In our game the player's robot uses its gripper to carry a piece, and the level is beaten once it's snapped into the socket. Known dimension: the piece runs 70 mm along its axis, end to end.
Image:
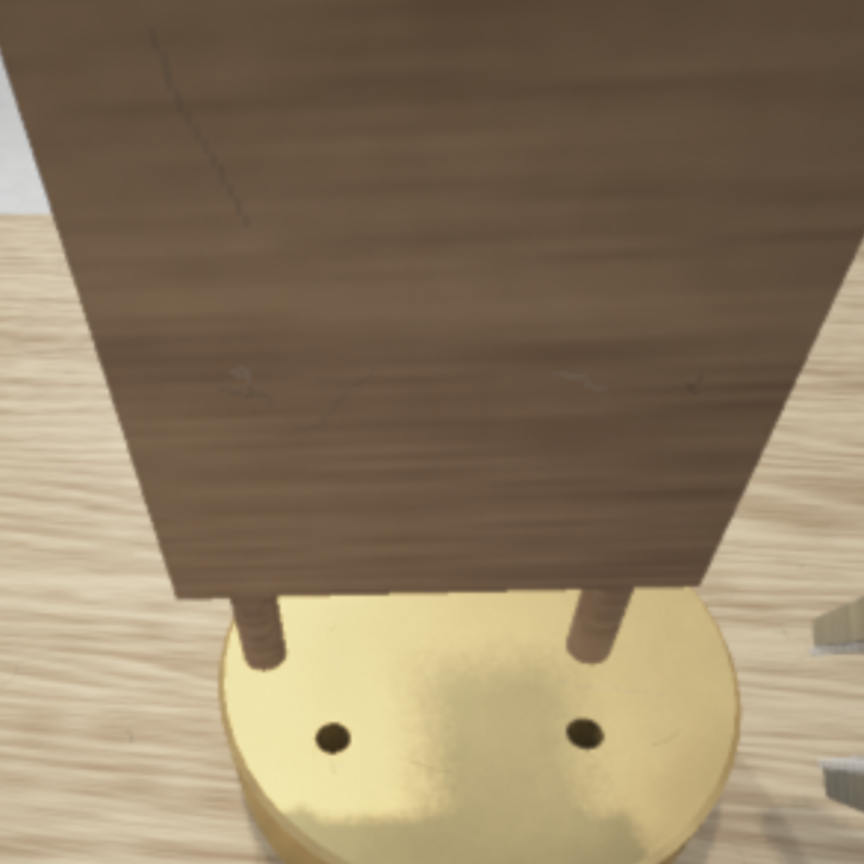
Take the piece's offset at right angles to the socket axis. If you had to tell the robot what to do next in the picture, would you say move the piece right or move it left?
I'd say move it right.

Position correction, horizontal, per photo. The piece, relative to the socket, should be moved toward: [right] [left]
Right

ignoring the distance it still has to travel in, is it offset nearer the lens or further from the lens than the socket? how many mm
nearer the lens, 6 mm

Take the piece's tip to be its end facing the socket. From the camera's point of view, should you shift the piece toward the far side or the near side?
The far side
